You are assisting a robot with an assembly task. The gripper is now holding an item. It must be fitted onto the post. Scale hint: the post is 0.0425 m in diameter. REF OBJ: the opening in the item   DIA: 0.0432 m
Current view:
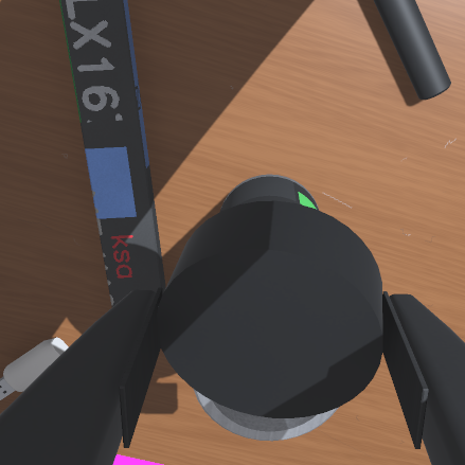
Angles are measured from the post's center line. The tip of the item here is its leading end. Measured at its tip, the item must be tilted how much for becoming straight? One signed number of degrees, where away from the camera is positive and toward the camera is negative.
+13.6°
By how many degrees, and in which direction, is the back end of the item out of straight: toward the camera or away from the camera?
13.6°, away from the camera
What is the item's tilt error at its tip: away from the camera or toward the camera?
The tip is off by 13.6° toward the camera.
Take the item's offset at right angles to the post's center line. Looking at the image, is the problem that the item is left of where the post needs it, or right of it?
It's right of it.
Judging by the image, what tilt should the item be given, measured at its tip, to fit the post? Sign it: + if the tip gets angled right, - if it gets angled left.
-8.7°
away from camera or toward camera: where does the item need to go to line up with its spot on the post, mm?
away from camera, 33 mm
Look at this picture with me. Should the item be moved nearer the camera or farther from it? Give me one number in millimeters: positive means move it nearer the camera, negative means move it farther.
-33 mm
